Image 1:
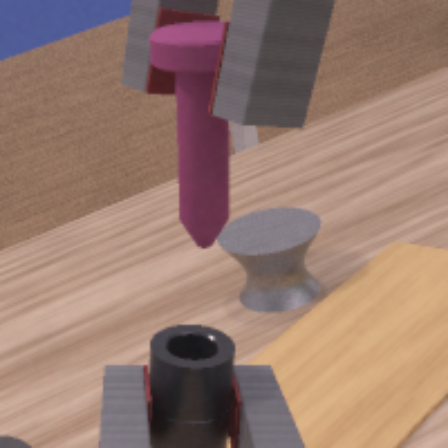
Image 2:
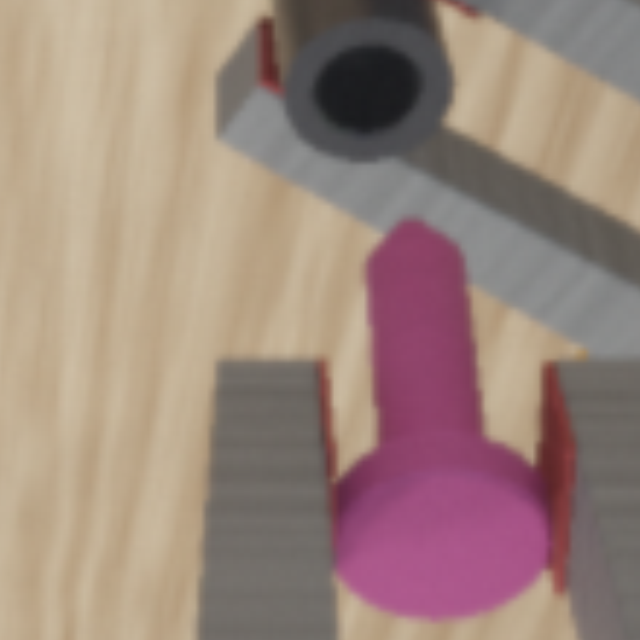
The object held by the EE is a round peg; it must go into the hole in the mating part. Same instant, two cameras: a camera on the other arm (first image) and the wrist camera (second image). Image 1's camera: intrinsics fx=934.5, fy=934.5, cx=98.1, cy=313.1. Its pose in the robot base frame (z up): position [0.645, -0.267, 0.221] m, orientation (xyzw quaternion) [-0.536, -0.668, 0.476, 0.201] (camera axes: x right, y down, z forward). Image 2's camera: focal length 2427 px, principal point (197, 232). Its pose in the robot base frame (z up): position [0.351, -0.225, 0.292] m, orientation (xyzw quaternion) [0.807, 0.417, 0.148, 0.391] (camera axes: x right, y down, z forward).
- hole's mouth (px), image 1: (192, 345)
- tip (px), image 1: (204, 245)
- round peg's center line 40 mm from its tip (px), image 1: (201, 32)
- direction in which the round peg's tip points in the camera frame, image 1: [0.07, 0.88, 0.47]
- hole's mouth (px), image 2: (369, 92)
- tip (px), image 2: (411, 228)
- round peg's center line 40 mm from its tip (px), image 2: (442, 549)
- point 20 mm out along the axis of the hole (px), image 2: (390, 211)
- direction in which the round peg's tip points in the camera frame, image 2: [0.01, -0.65, 0.76]
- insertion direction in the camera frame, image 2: [-0.04, -0.61, 0.79]
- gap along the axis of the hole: 23 mm
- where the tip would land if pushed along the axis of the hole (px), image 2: (384, 89)
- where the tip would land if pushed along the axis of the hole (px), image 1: (198, 348)
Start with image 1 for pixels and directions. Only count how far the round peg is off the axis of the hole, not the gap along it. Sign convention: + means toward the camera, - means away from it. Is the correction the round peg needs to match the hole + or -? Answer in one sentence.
The correction is -.
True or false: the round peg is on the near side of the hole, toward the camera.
True
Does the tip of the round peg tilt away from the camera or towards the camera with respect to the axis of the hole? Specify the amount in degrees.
towards, 1°
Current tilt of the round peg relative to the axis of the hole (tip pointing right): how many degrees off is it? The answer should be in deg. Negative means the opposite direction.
4
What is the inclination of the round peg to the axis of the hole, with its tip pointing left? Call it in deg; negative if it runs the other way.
-4
